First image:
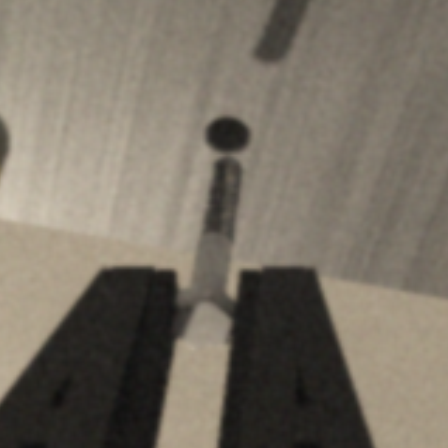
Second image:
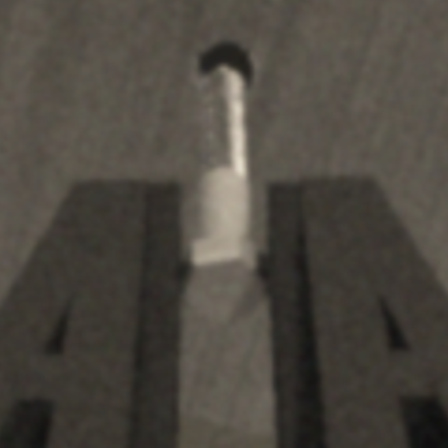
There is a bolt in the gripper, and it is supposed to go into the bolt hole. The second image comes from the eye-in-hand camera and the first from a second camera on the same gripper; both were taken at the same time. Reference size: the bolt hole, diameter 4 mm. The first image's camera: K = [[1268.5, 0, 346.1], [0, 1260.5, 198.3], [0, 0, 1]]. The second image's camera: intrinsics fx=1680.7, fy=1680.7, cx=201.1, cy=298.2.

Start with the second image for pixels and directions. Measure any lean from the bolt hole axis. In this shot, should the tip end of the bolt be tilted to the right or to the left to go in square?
It should be tilted to the right.
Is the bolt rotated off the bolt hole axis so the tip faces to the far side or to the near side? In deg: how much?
near side, 7°
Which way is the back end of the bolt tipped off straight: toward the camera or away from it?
The back end is tipped away from the camera.
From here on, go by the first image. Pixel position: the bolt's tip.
(227, 169)
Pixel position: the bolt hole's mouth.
(228, 135)
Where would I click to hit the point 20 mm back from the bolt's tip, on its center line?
(206, 297)
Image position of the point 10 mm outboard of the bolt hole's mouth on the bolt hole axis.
(224, 201)
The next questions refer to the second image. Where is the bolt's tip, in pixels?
(222, 88)
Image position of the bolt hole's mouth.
(225, 72)
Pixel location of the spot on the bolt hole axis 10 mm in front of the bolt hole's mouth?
(219, 126)
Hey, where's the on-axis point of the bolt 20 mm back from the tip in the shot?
(224, 254)
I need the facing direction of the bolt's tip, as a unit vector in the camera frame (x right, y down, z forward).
[0.00, -0.57, 0.82]
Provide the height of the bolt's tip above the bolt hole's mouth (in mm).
4.5 mm
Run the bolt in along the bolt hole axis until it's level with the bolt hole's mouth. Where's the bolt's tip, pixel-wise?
(225, 64)
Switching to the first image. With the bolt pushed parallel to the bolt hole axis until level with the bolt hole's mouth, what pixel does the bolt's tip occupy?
(228, 140)
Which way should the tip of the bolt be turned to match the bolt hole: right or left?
Left
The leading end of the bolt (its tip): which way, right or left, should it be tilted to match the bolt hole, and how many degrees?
Left, 3°
